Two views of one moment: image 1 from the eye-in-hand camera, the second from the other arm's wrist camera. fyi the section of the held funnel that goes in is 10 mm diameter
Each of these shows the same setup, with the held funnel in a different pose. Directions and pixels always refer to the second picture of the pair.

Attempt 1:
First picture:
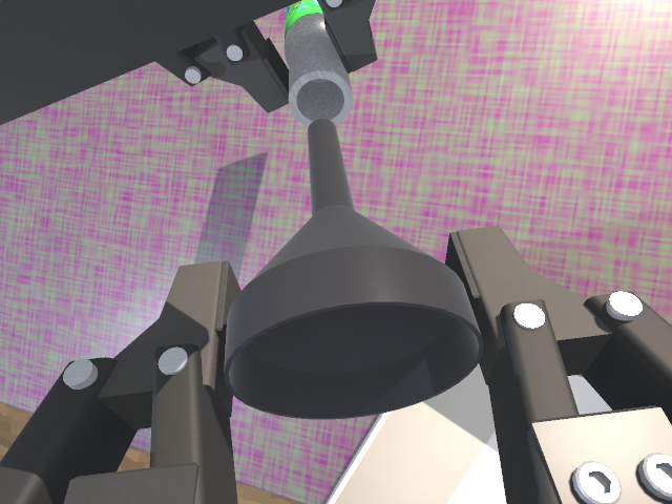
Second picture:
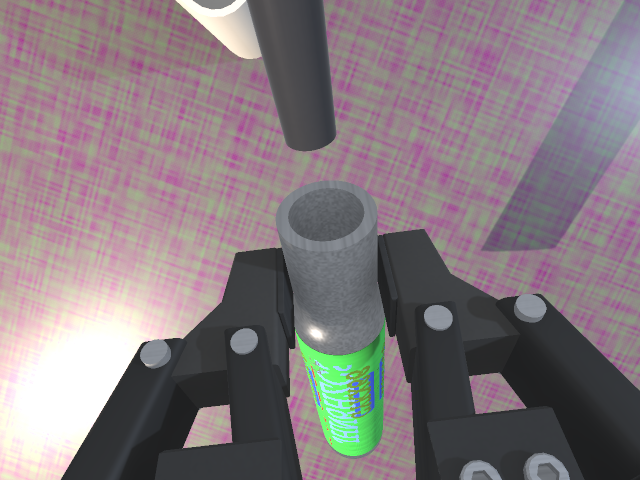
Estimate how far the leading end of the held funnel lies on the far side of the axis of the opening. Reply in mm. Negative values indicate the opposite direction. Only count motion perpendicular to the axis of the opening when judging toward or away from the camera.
-2.1

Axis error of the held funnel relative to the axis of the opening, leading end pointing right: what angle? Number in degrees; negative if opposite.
2

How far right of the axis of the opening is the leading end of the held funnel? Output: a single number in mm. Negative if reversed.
-0.9

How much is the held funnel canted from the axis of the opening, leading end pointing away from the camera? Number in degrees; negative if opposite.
-1

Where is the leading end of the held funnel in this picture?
(310, 135)

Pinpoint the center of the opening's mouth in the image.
(325, 213)

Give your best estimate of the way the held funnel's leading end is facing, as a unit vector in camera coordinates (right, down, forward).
[0.14, 0.68, 0.72]

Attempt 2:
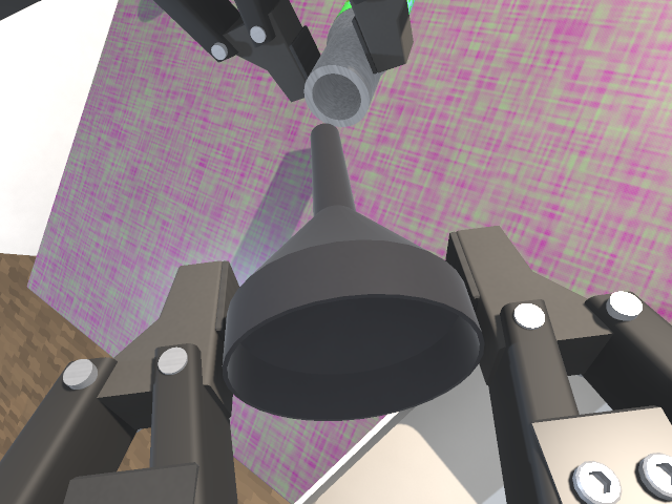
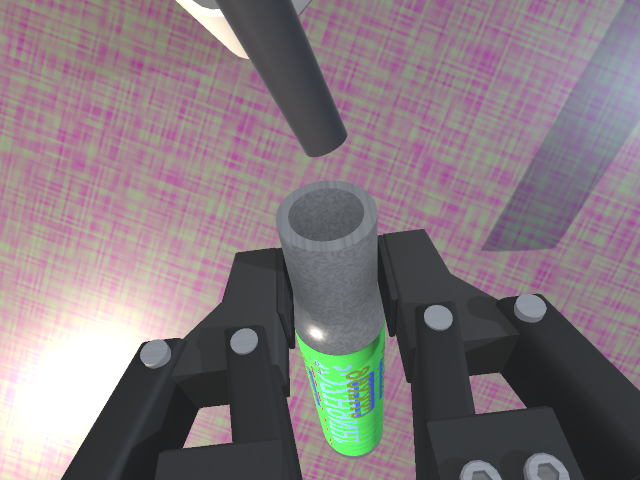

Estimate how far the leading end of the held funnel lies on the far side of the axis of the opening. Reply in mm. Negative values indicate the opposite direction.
3.6

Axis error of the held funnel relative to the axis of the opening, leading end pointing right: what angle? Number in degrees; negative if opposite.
19

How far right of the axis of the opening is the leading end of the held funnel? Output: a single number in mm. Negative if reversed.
1.5

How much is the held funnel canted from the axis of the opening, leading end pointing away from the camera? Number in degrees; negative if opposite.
-7

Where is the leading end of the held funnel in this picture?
(326, 142)

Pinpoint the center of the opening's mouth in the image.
(325, 213)

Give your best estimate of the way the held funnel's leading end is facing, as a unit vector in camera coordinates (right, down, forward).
[0.42, 0.68, 0.60]

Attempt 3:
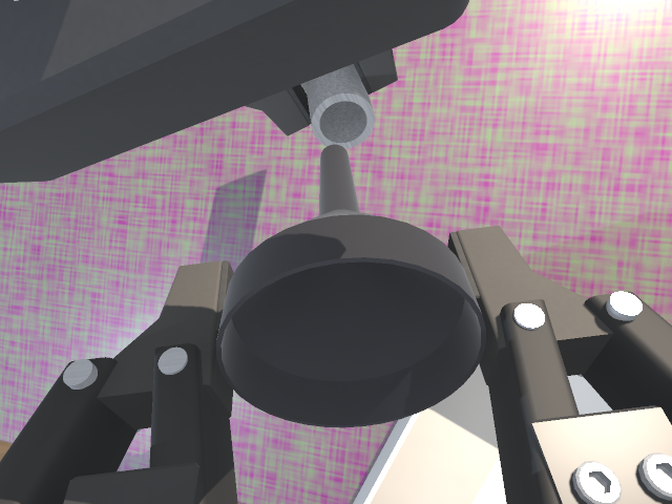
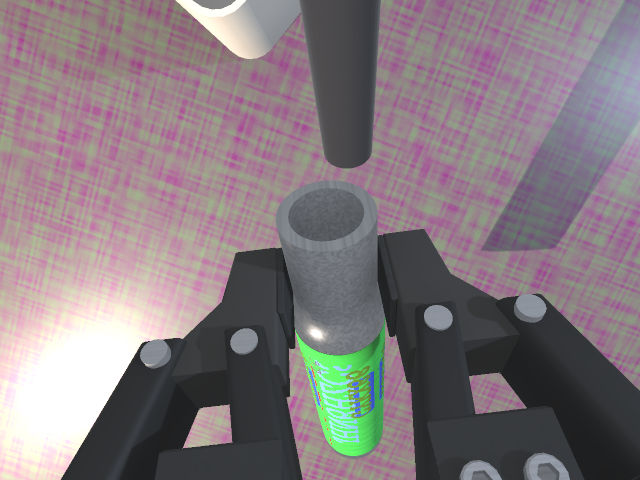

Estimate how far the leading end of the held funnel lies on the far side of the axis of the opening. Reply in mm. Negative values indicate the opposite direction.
0.4

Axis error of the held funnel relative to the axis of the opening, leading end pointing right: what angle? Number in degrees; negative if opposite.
0

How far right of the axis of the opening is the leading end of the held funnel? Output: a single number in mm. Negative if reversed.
4.9

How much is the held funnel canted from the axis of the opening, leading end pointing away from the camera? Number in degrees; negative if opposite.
10

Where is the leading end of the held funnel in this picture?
(347, 150)

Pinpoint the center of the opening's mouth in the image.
(325, 213)

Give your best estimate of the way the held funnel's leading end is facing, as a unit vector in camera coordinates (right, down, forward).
[0.09, 0.53, 0.84]
